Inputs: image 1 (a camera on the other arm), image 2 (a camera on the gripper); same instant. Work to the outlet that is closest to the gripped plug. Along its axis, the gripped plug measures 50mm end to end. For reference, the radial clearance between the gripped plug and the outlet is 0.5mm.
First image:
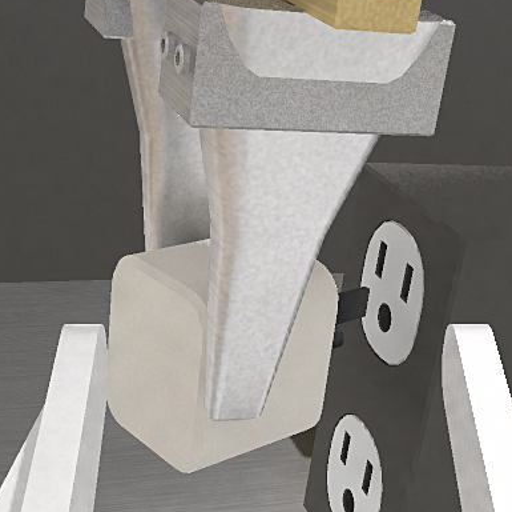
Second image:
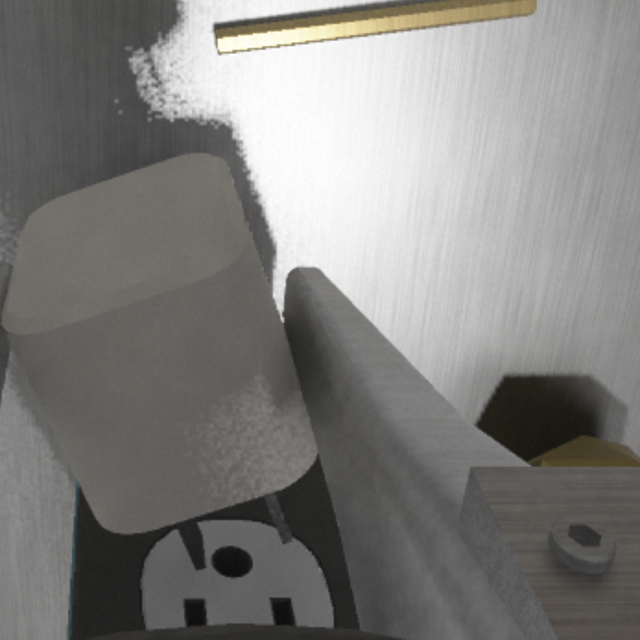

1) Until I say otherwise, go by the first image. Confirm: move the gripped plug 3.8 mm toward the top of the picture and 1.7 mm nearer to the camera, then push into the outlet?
Not yet. Tilt the gripped plug's rear end 10° toward the top of the picture and 19° further from the camera, pivoting on its leading end. Then make that move, and push it straight in.
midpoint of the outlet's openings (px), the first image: (389, 293)
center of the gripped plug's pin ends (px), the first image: (341, 311)
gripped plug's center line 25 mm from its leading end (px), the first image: (253, 336)
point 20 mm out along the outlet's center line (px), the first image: (303, 294)
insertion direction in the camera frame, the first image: [0.94, -0.02, 0.34]
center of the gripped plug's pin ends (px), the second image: (238, 516)
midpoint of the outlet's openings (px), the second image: (236, 592)
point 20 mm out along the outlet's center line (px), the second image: (247, 485)
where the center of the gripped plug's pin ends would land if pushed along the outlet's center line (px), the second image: (233, 570)
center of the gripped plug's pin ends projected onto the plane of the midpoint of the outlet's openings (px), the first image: (385, 310)
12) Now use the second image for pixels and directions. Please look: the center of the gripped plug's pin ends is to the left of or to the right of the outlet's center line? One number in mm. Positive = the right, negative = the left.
-0.8
